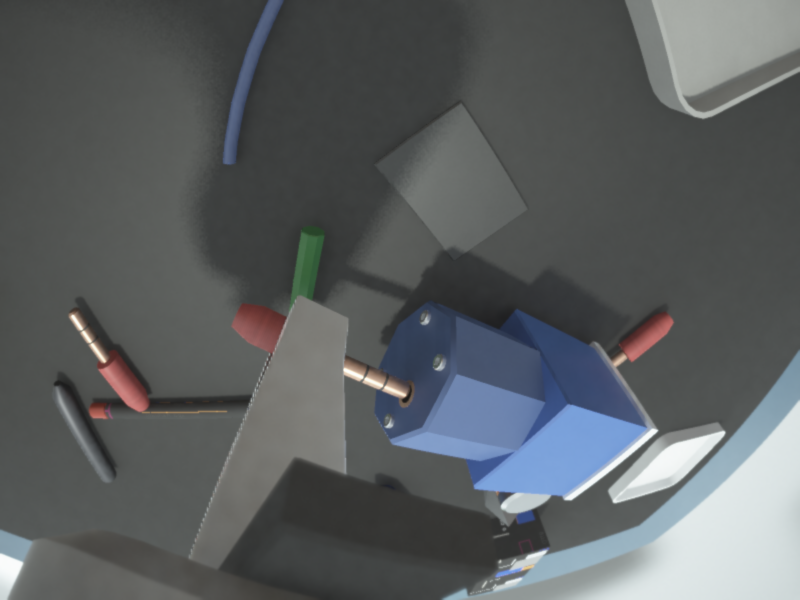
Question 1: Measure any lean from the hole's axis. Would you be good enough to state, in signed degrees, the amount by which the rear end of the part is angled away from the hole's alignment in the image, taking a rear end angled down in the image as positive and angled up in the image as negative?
-5.7°
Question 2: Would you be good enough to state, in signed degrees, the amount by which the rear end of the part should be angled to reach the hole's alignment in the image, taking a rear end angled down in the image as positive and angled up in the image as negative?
+5.7°
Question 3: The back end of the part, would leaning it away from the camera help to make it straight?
No
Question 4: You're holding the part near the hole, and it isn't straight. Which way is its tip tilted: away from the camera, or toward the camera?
toward
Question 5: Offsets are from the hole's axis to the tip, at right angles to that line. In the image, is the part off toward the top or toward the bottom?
Top
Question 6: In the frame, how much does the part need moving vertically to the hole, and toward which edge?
1 mm, toward the bottom edge
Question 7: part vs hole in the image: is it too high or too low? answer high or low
high
